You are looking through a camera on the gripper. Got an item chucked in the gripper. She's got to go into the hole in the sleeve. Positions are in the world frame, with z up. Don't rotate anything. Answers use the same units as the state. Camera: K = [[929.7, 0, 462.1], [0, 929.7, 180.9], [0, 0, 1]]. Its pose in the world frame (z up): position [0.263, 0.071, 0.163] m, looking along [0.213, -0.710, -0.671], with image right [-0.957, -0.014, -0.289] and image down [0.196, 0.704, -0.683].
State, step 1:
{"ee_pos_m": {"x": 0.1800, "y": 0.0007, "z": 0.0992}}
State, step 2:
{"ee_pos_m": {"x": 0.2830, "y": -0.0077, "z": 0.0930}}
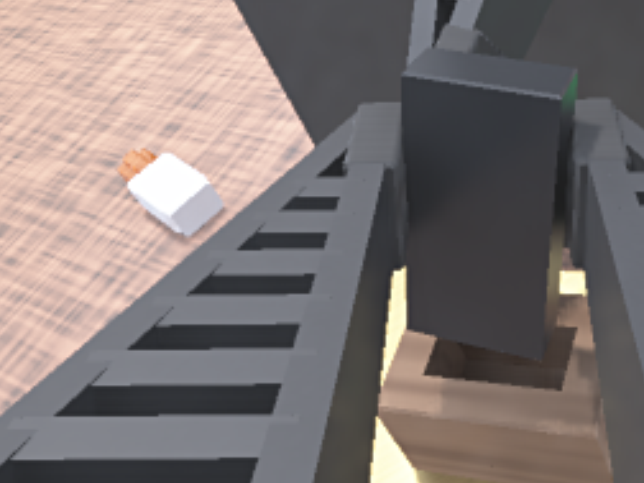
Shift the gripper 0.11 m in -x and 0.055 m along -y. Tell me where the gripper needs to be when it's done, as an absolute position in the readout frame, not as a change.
{"x": 0.1730, "y": -0.0627, "z": 0.0930}
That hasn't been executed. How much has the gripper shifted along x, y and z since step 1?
{"x": 0.1030, "y": -0.0084, "z": -0.0062}
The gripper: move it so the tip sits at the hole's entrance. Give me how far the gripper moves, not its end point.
{"x": -0.0007, "y": -0.0002, "z": -0.0056}
